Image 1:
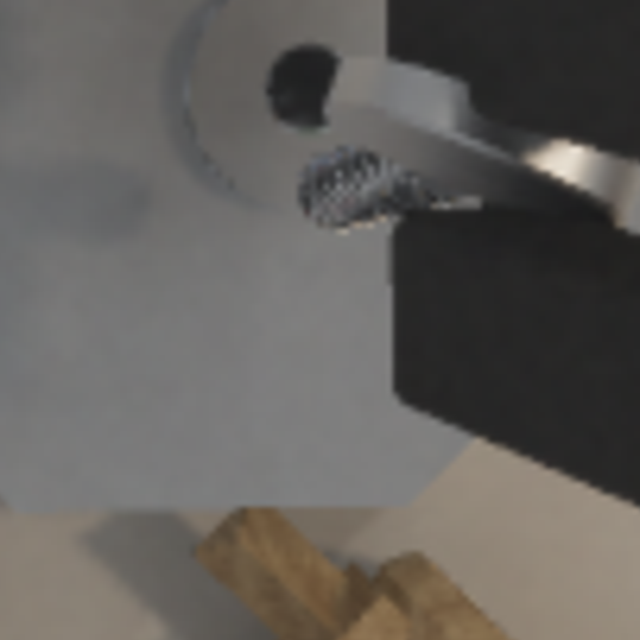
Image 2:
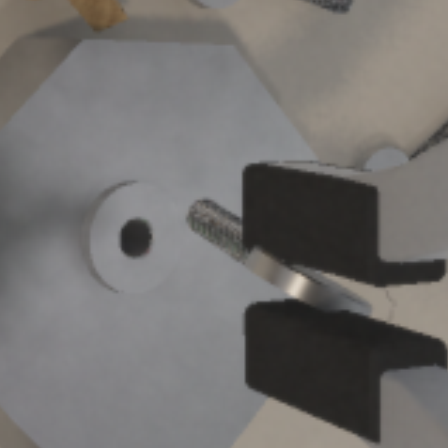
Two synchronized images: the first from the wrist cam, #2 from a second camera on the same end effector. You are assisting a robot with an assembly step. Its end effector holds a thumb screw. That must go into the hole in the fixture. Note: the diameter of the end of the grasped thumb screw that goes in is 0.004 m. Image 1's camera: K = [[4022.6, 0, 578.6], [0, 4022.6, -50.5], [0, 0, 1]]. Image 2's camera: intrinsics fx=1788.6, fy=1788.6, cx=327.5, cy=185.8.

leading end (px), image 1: (334, 191)
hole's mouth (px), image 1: (309, 89)
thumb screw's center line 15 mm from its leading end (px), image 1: (431, 163)
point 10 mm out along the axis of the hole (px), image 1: (351, 115)
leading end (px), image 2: (201, 214)
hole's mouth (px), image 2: (137, 238)
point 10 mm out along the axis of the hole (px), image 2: (188, 247)
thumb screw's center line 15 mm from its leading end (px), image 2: (273, 261)
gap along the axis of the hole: 11.0 mm
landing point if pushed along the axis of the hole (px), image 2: (144, 206)
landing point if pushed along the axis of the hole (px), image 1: (289, 158)

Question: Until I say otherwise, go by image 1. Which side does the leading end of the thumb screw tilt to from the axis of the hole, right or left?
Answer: left

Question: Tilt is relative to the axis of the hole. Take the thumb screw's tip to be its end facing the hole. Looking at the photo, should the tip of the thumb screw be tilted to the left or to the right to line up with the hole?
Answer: To the right.

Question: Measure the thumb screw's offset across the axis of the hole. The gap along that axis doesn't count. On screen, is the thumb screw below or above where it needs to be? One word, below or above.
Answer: below

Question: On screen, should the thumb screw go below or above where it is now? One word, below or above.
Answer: above

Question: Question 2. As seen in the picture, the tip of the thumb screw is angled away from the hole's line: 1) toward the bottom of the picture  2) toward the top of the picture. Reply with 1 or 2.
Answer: 1
